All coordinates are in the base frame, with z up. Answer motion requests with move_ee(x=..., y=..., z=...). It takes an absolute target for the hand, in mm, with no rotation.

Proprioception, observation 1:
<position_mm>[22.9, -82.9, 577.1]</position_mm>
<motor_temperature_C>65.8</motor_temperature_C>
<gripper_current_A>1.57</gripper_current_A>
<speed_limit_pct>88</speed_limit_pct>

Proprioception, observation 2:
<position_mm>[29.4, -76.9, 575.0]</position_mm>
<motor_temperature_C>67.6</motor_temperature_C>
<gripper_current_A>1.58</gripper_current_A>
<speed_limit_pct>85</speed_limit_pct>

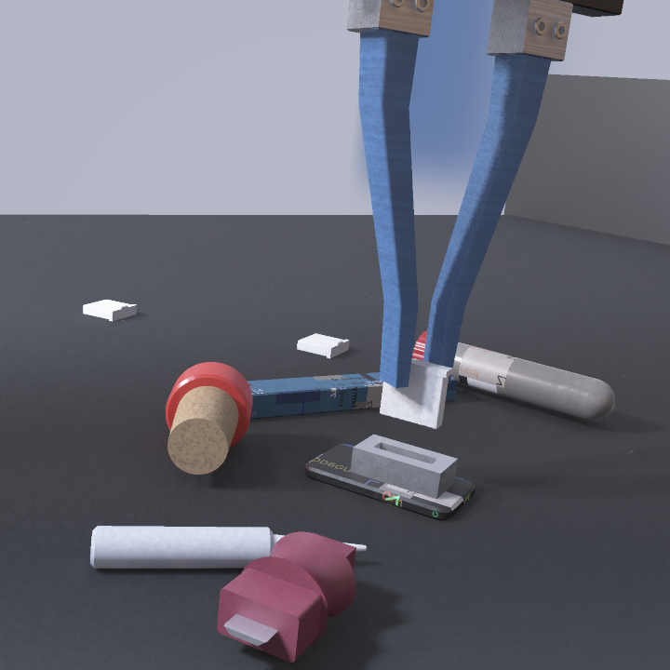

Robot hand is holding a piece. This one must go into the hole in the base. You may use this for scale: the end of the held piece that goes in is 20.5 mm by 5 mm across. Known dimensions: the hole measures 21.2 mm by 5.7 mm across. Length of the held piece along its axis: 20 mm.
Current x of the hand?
29.4
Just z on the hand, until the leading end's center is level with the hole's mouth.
move_ee(x=29.4, y=-76.9, z=563.3)
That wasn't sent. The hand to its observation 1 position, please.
move_ee(x=22.9, y=-82.9, z=577.1)
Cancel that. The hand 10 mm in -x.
move_ee(x=19.4, y=-76.9, z=575.0)
